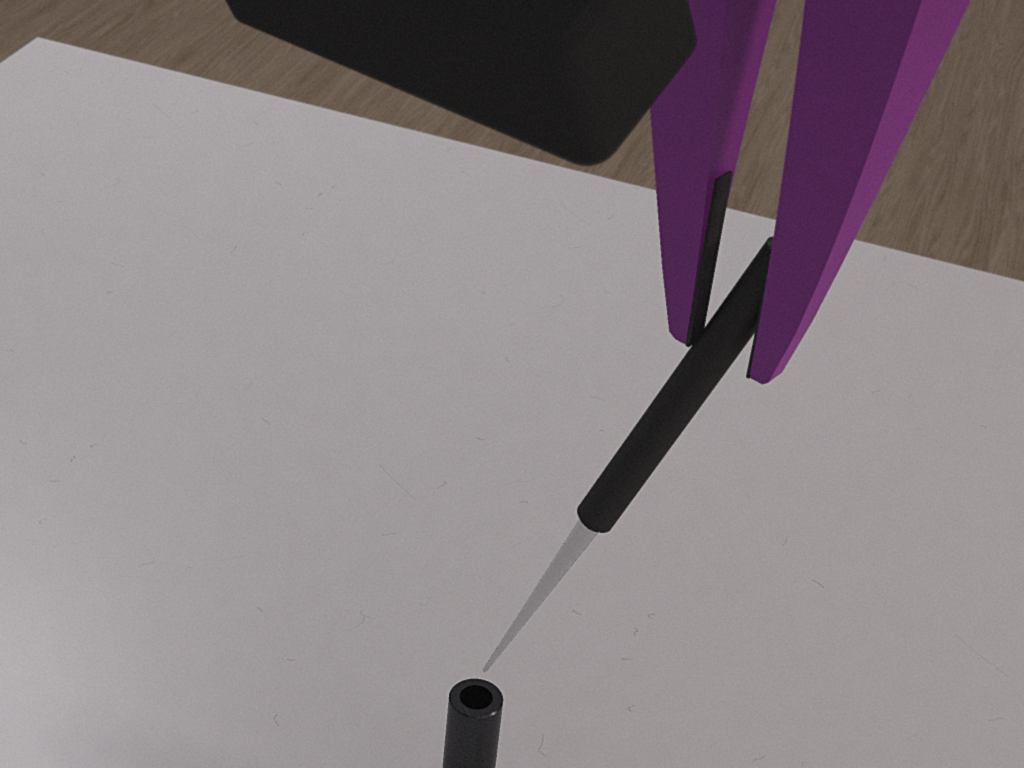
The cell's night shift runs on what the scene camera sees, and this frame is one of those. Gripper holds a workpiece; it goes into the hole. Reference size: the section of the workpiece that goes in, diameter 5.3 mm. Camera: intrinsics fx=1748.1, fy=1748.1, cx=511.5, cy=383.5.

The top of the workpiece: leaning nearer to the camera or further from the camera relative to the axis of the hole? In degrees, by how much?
nearer, 1 degree
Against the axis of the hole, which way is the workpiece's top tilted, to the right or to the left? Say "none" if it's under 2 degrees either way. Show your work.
Bottom at [484, 670]
50 mm back along its center line: [584, 531]
If it were straight, that would be at [501, 508]
The difference has a component of 85.3 px to the right
At about 4.59 px/mm, that's 85.3 / 4.59 = 18.6 mm
Its top leans asin(18.6 / 50) = 22° that way, so its bottom points to the left
So: right
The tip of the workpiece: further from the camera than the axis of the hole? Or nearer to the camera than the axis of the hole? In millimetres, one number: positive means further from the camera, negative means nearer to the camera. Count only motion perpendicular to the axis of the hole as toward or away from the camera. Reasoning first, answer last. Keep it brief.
Bottom at [484, 670], hole at [476, 697]
Gap along the axis ≈ 11.1 mm
Pushed straight in, it lands at [480, 704]
Its miss has a component of 6.3 px nearer to the camera
Scale that way ≈ 3.08 px/mm
Offset = 6.3 / 3.08 = 2.0 mm
So: -2.0
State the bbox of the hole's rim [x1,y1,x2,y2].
[459, 685, 492, 709]
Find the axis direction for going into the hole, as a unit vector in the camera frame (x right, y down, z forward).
[-0.09, 0.80, 0.59]
